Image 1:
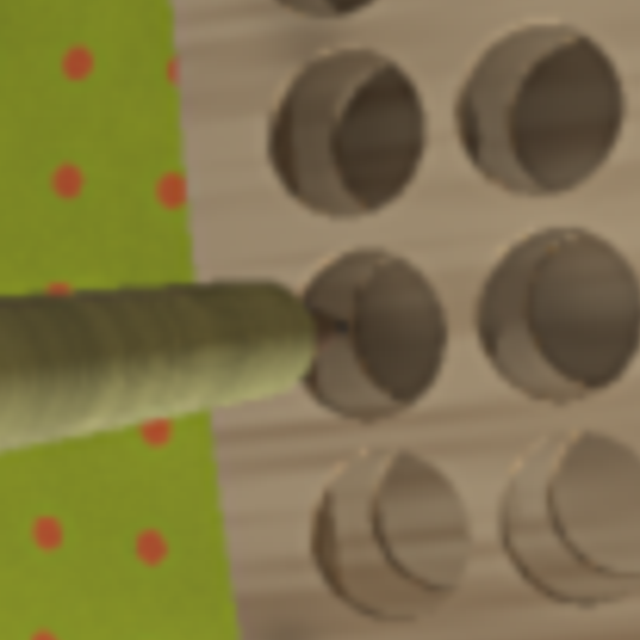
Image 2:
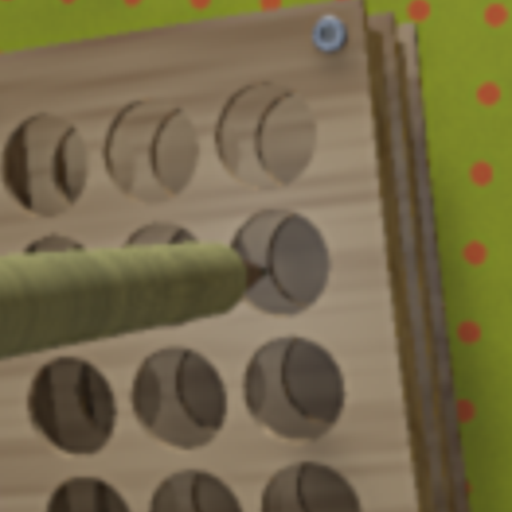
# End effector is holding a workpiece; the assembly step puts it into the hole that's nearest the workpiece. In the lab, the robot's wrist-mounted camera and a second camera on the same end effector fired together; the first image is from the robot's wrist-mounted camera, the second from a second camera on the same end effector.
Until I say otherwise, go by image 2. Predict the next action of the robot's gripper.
It's lined up and straight, so push it straight in.
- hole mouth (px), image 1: [365, 334]
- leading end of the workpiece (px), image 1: [343, 326]
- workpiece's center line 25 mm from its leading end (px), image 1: [245, 339]
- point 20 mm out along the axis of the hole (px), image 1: [292, 343]
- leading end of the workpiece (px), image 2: [265, 271]
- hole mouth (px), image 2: [278, 263]
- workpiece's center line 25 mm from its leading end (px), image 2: [203, 280]
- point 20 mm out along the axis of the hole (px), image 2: [232, 269]
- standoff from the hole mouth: 6 mm
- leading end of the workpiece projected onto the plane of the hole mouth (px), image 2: [278, 269]
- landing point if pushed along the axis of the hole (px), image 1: [364, 324]
